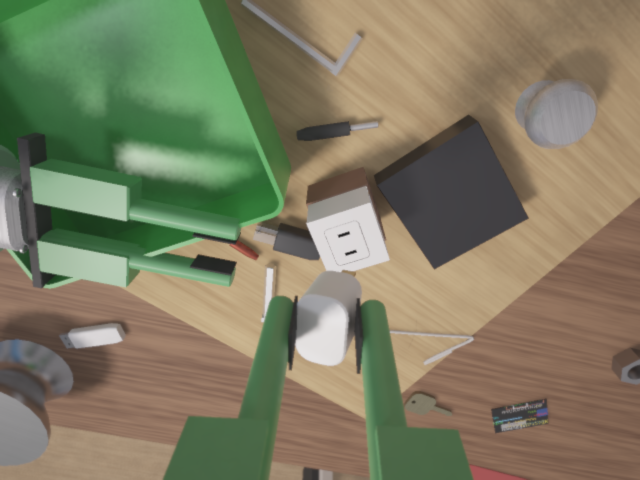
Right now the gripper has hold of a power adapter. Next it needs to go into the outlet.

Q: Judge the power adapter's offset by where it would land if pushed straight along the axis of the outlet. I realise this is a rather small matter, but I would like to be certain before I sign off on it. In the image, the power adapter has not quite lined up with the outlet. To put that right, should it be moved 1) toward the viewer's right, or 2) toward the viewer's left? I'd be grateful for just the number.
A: 1
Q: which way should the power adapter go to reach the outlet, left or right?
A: right
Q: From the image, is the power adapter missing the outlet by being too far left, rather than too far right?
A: Yes
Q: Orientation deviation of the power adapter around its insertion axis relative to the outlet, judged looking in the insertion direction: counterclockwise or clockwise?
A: clockwise
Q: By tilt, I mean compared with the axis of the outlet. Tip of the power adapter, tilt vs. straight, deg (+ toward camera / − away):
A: -10°
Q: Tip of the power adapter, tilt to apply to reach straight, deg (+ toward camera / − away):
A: 10°
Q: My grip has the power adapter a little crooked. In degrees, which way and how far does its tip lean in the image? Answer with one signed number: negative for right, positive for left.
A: -16°
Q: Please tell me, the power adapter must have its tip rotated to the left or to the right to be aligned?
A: To the left.
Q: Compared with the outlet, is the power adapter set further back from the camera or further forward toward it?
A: Further forward
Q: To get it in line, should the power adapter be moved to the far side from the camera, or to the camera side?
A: To the far side from the camera, 7.9 mm.
